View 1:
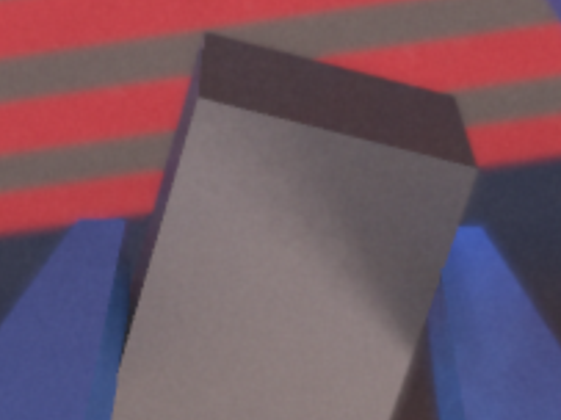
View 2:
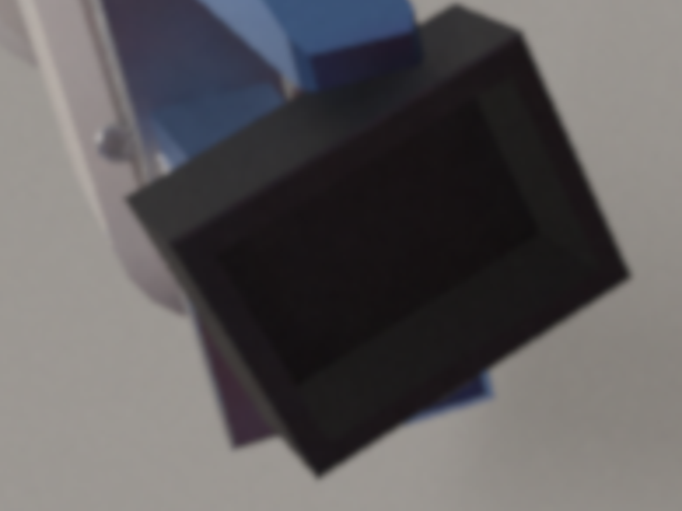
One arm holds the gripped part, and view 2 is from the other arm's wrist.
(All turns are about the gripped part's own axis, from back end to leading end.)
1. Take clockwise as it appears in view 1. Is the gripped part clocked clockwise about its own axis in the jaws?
Yes
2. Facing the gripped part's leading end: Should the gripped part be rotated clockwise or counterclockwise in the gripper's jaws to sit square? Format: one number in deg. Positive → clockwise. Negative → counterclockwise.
14.8
